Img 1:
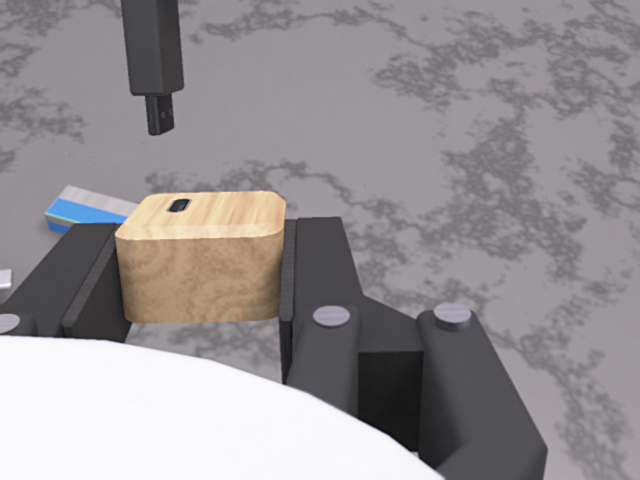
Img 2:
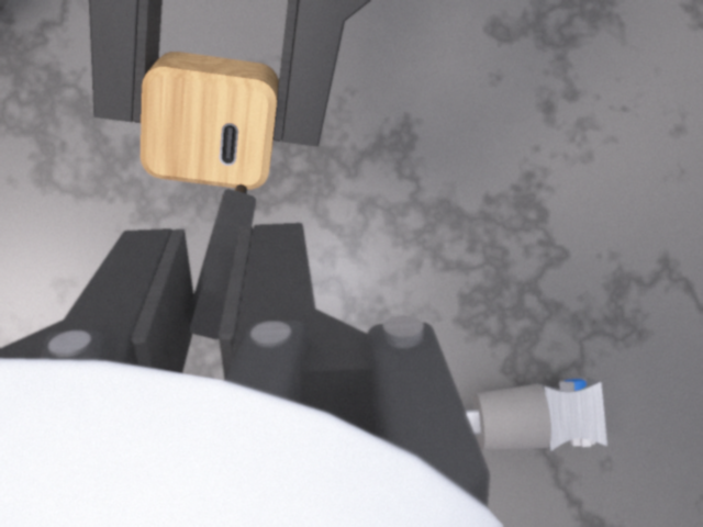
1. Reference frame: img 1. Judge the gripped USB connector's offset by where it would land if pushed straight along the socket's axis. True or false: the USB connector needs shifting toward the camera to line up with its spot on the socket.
True

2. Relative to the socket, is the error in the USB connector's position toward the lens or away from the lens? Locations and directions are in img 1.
Away from the lens

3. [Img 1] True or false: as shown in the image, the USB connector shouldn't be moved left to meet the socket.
True

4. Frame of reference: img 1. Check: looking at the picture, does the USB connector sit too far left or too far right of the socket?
Too far left

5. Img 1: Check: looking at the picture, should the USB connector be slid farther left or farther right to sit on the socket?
Farther right
